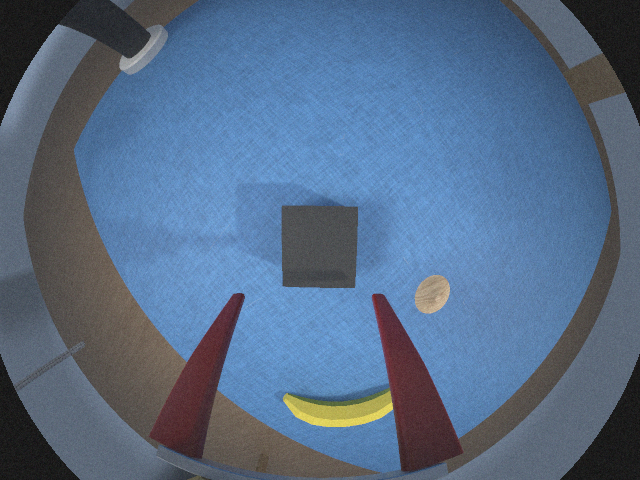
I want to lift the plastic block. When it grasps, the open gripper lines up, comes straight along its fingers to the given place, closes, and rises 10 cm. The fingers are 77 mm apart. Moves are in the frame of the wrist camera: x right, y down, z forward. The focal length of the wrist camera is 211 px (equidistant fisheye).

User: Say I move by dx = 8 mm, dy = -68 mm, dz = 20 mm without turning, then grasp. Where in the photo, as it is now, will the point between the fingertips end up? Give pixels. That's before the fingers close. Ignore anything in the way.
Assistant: [320, 189]

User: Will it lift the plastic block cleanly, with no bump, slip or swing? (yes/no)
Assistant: no
